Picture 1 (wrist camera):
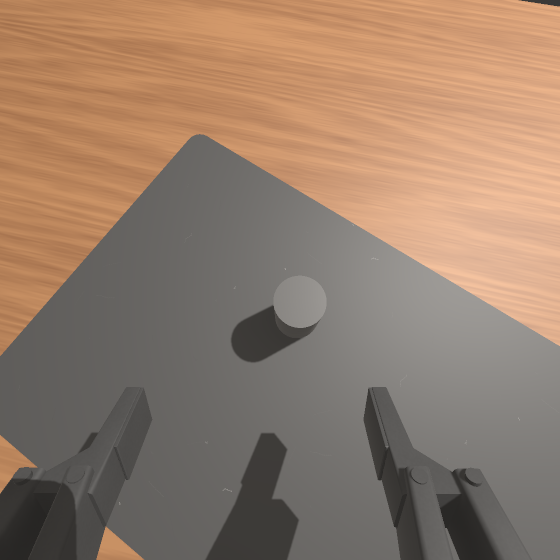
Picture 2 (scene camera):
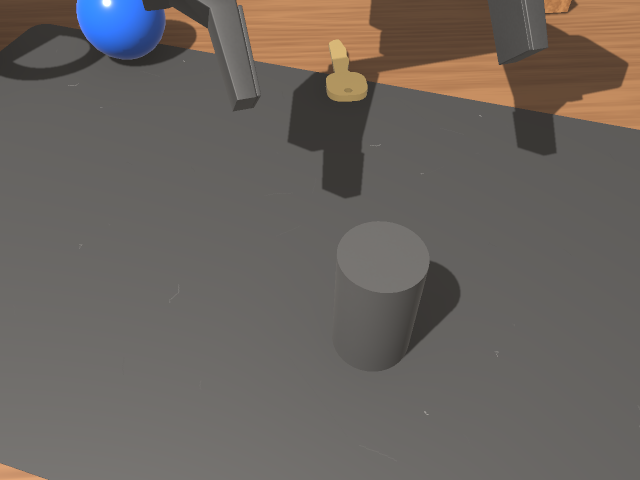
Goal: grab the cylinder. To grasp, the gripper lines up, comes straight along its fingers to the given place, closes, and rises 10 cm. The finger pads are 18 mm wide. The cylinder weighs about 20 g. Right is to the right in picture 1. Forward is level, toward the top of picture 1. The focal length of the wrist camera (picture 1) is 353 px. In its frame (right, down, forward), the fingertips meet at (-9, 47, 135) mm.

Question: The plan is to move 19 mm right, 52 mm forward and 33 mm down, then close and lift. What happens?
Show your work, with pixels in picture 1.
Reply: Open fingertips: (220, 292) and (382, 292)
Their height above the table: 35 mm
Way in: clear.
The fingers overlap it by 20 mm from their tips.
Width at the pads: 25 mm
Once gripped, the pads press on it head-on.
Weight: about 20 g
Center of mass: (298, 309)
The pads can hold that.
Answer: It's held firmly, and lifts cleanly.

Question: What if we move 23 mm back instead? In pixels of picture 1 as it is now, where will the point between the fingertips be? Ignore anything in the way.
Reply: (255, 469)

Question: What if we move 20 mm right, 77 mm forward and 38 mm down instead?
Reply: (301, 249)

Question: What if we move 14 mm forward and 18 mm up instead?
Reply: (253, 364)

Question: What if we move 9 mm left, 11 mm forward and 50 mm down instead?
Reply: (246, 374)
